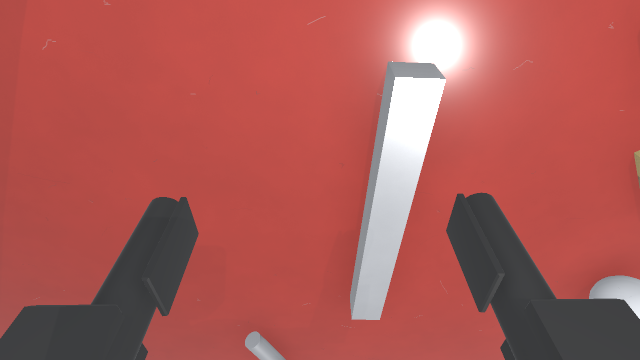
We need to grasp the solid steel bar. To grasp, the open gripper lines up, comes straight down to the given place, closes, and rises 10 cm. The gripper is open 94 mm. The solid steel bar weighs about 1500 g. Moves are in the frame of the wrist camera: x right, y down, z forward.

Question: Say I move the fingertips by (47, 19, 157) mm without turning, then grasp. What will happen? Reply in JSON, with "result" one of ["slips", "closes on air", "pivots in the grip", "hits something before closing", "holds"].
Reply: {"result": "holds"}
